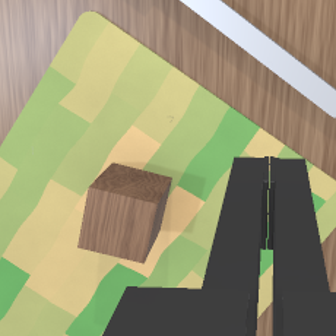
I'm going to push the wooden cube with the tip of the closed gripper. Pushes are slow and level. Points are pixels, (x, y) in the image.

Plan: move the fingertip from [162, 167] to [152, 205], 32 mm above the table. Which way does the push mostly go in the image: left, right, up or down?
down

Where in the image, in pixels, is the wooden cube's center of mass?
[127, 210]

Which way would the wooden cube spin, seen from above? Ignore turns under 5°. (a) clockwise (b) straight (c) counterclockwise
a
